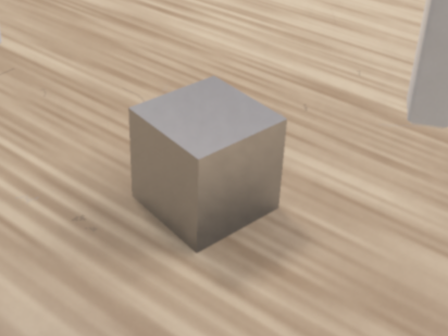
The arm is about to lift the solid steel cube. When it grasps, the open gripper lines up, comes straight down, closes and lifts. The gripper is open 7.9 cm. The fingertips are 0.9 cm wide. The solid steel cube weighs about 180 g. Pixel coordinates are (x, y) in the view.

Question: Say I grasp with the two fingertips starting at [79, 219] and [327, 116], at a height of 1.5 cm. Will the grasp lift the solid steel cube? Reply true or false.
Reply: true
